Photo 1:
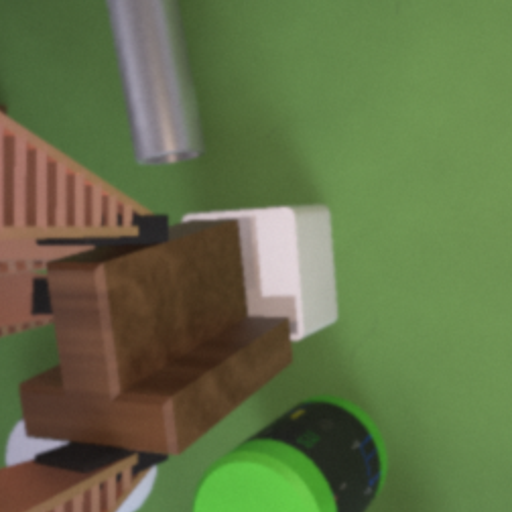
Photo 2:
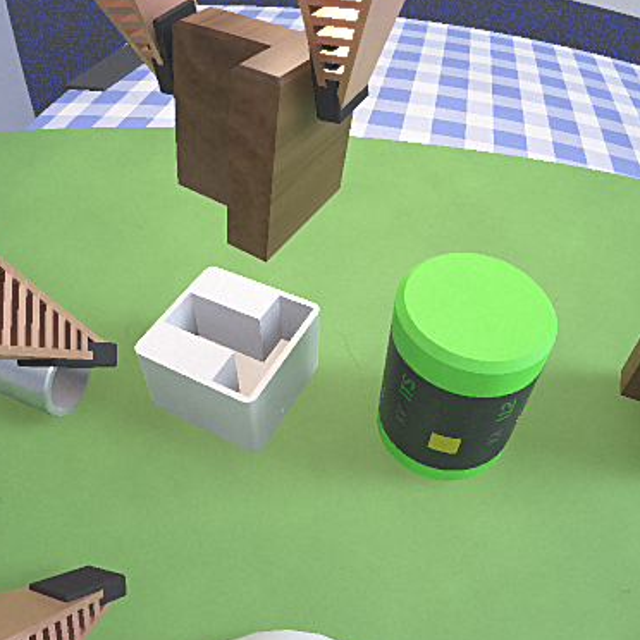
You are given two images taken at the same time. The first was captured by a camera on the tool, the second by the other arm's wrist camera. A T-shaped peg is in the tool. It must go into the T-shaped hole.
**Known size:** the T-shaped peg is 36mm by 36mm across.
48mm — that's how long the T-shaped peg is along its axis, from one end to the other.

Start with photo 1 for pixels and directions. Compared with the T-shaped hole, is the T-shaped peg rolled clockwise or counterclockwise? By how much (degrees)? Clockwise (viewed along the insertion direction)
2.7 degrees clockwise
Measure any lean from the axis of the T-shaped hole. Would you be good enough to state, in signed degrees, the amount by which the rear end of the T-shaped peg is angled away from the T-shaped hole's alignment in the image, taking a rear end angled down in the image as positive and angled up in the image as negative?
+6.6°
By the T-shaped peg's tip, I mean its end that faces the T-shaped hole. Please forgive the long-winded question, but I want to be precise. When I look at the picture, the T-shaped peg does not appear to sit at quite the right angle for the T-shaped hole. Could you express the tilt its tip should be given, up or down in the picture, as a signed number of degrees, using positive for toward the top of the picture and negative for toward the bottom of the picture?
-6.6°
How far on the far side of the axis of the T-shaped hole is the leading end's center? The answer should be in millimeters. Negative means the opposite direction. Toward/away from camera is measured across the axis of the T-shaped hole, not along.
-16.3
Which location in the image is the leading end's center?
[225, 288]
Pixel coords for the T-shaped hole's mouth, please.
[240, 275]
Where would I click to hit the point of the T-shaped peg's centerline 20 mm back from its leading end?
[176, 312]
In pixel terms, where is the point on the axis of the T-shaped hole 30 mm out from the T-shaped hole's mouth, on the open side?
[179, 291]
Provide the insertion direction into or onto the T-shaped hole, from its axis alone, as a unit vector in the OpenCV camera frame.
[0.33, -0.04, 0.94]
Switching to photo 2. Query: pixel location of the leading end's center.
[247, 199]
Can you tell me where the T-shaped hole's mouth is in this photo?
[227, 327]
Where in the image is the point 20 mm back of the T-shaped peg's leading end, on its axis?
[250, 135]
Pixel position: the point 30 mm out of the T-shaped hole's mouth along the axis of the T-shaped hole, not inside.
[216, 245]
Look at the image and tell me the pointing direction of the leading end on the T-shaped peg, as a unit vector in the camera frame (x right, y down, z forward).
[-0.11, 0.59, 0.80]
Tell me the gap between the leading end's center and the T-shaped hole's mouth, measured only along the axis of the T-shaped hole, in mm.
33.5
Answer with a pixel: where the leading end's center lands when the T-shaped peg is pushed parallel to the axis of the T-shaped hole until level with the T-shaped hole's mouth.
[254, 290]
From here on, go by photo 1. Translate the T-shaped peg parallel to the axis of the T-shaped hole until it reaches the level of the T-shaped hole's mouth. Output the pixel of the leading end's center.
[287, 270]
